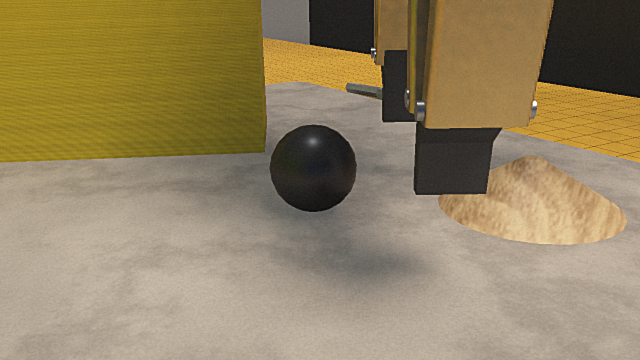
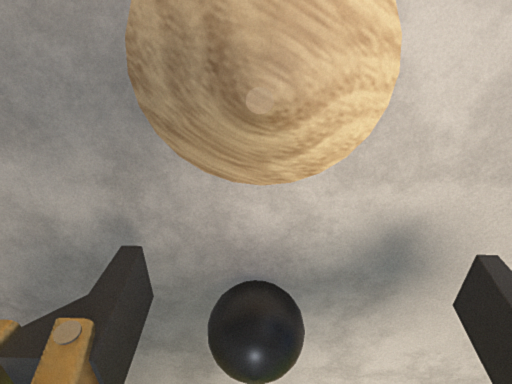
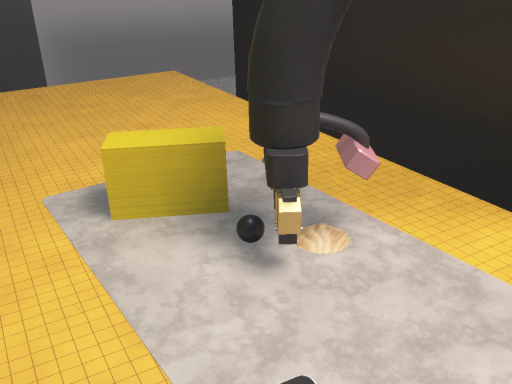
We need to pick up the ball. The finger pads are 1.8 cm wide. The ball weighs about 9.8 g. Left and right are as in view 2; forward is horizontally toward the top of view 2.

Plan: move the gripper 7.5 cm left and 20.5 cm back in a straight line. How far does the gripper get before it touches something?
About 5.7 cm
